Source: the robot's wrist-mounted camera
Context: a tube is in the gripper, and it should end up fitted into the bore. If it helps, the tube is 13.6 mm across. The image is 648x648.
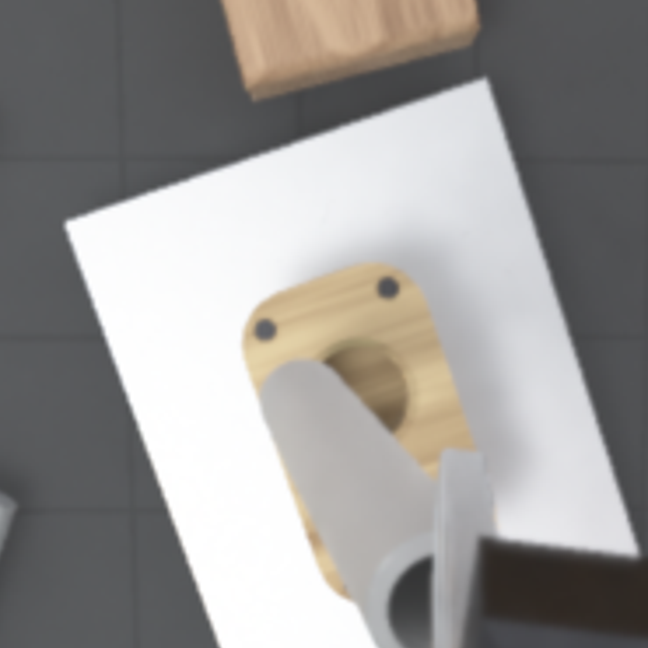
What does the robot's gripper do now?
Tilt the tube's rear end 7° left and 4° up in the image, pivoting on its leading end. Shift the tube 8.7 mm right. Then guide it straight in.
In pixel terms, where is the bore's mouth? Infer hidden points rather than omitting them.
(358, 398)
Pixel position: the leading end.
(302, 403)
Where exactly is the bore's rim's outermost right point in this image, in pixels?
(409, 397)
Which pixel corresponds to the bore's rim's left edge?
(308, 398)
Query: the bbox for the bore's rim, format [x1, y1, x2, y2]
[308, 347, 409, 448]
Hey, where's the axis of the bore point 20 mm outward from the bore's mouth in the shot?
(359, 405)
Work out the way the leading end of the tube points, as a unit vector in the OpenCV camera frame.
[-0.17, -0.25, 0.95]
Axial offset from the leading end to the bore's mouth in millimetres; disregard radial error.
Can't tell exactly from nearly end-on: about 22 to 54 mm. A look from the side would settle it.
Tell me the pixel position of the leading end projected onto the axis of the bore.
(359, 411)
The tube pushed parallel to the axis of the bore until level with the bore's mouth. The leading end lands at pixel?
(308, 390)
